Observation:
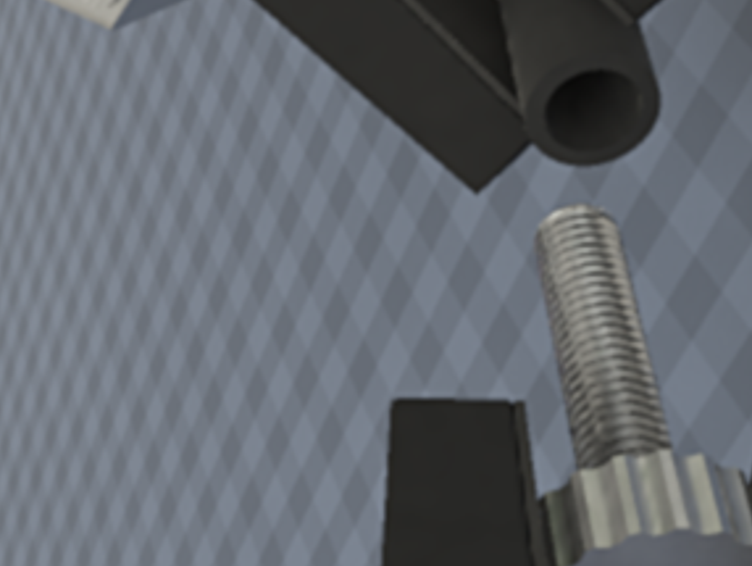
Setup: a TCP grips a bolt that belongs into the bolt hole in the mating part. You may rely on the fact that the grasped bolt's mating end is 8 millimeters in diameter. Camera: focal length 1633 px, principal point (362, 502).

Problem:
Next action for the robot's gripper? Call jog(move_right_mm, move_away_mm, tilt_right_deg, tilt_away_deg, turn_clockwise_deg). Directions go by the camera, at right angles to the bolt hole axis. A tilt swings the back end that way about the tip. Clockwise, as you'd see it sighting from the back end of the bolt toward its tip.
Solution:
jog(4.0, -7.6, 0, 0, 0)

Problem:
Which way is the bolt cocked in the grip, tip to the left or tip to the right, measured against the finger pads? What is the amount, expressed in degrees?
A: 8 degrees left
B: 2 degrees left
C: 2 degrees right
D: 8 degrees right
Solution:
B

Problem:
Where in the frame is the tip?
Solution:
(576, 236)

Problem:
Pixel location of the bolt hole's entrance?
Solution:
(592, 111)

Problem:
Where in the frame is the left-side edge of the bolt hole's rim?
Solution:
(544, 124)

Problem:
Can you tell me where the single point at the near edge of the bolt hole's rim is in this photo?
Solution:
(583, 71)

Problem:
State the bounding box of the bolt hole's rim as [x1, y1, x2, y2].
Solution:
[543, 69, 642, 151]

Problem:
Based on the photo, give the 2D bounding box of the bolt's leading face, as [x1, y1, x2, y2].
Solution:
[534, 202, 618, 268]

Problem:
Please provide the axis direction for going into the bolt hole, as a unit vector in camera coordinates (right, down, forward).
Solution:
[-0.06, -0.76, 0.65]

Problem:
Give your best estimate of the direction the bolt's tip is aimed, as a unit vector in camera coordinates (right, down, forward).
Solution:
[-0.06, -0.76, 0.65]

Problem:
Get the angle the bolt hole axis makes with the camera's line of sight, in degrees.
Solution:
37

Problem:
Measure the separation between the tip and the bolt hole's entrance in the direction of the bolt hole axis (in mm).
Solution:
7.1

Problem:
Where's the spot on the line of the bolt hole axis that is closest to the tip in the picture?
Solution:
(605, 160)

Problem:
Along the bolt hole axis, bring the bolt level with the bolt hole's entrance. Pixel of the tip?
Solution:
(565, 186)

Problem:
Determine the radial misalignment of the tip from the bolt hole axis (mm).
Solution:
8.6
